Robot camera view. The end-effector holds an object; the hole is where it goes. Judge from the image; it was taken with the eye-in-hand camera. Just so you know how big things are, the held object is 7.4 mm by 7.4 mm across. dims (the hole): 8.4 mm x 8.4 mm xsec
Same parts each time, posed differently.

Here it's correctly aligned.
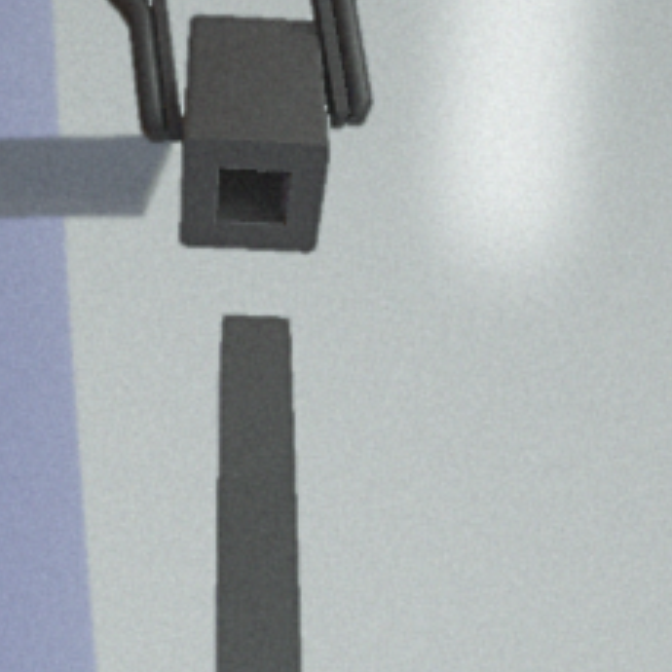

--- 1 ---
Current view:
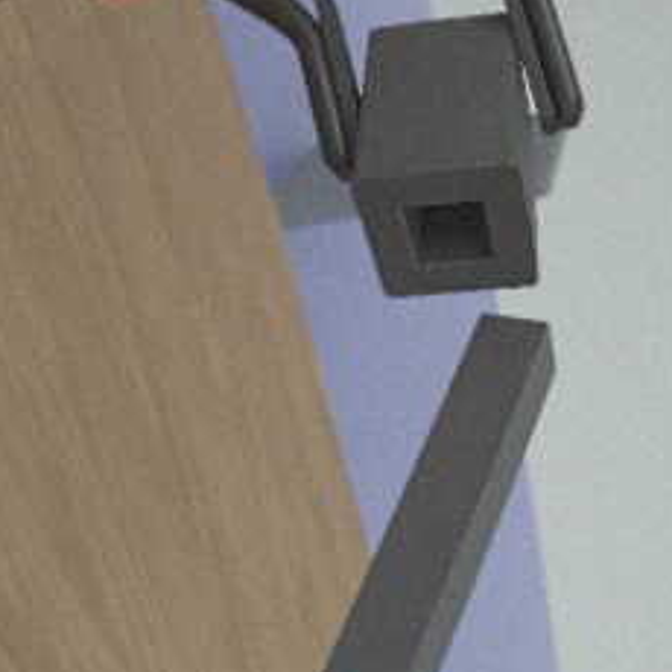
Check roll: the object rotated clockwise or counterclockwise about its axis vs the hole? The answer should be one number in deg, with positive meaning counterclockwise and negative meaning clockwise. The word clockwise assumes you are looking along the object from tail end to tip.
+0.8
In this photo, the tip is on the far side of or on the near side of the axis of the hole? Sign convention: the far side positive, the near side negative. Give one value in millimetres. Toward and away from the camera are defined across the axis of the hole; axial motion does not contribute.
+5.6
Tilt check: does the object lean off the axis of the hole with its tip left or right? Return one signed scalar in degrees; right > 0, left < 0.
+16.6
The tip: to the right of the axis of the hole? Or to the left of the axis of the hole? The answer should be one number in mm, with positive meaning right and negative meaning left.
+7.8
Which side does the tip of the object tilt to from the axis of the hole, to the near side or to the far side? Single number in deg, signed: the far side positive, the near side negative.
-2.0

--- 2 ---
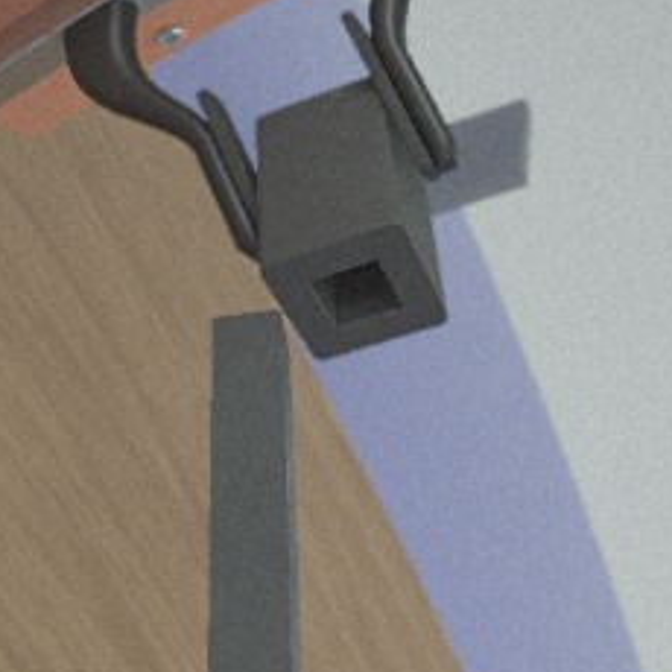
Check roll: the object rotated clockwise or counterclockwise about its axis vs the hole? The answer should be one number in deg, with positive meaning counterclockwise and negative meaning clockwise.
-16.4
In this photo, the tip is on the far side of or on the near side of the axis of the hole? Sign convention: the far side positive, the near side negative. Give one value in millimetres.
-4.8
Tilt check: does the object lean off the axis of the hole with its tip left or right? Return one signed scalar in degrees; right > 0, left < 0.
0.0
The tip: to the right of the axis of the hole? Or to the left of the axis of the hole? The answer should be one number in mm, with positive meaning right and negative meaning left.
-12.0
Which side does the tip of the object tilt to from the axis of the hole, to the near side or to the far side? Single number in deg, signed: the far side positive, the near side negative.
0.0
